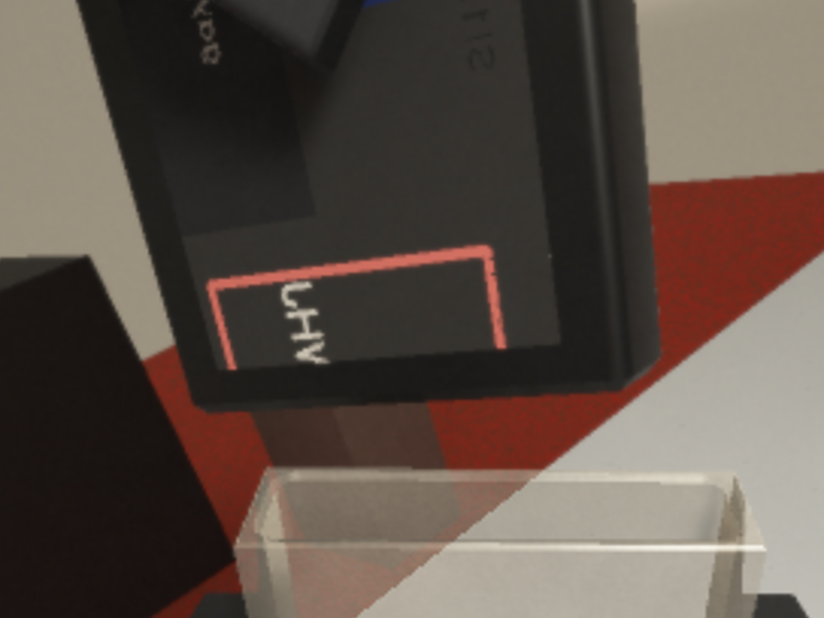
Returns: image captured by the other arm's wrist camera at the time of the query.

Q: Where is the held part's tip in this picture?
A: (413,393)

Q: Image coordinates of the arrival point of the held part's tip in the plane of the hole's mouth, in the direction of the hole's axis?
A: (420,504)

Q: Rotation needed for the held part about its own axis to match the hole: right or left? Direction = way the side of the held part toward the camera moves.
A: right

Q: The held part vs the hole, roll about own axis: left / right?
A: left

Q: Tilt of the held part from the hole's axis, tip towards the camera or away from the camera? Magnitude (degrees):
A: 14 degrees towards

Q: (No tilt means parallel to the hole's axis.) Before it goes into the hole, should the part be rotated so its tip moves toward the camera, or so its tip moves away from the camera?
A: It should be rotated so its tip moves away from the camera.

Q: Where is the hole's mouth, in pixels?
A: (502,504)

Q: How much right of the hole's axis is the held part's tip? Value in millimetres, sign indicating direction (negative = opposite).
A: -9.8

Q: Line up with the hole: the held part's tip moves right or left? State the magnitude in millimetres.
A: 9.8 mm right

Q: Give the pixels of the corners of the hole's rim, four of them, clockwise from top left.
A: (279,474), (722,477), (745,537), (255,535)

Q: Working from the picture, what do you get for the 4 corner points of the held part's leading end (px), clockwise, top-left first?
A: (205,413), (258,394), (651,370), (620,391)

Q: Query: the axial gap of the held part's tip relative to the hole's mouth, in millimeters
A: 14.1

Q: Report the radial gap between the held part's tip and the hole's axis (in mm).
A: 9.8
